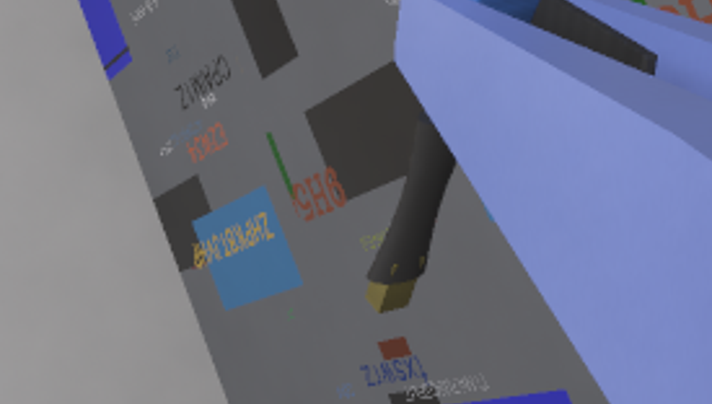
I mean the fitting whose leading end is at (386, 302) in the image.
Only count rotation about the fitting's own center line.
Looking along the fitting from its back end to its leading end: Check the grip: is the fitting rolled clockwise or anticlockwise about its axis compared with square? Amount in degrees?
anticlockwise, 17.6 degrees
